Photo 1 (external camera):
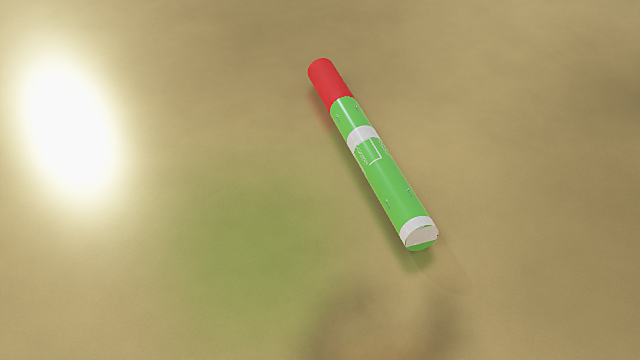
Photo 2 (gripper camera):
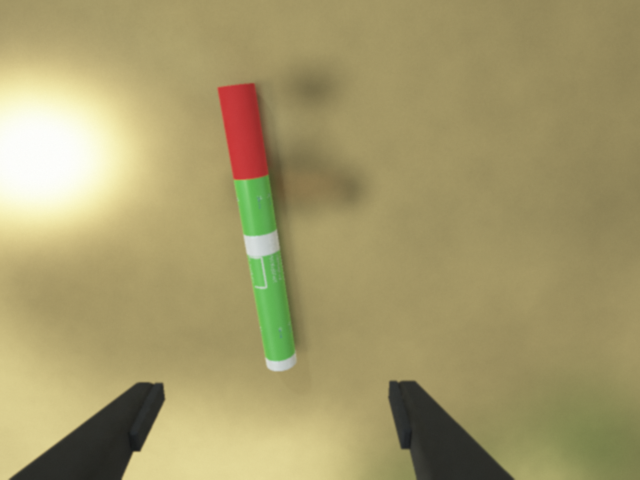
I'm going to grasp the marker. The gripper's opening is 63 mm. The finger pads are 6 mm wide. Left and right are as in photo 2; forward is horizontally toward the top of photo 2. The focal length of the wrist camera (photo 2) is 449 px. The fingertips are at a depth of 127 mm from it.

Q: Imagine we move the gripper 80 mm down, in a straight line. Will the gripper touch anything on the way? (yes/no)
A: no

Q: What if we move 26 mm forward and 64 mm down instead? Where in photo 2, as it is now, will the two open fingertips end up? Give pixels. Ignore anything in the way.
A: (208, 233) and (365, 233)
